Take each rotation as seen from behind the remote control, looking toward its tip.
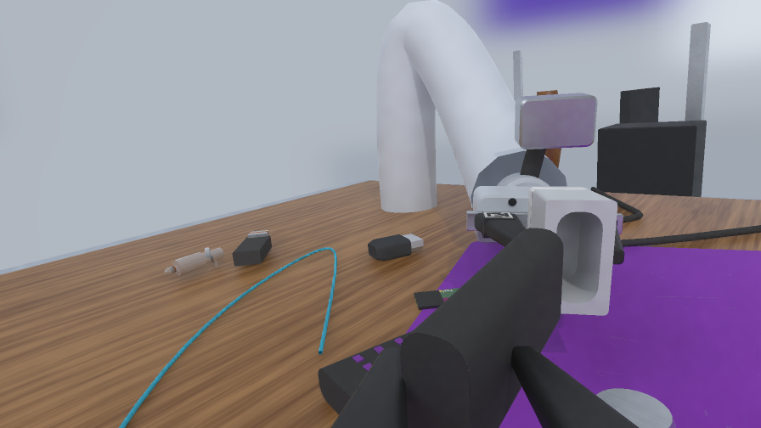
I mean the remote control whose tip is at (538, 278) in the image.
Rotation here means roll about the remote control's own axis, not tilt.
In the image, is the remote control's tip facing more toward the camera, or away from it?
Away
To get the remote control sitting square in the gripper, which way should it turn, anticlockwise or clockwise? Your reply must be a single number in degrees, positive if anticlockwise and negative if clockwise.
-2
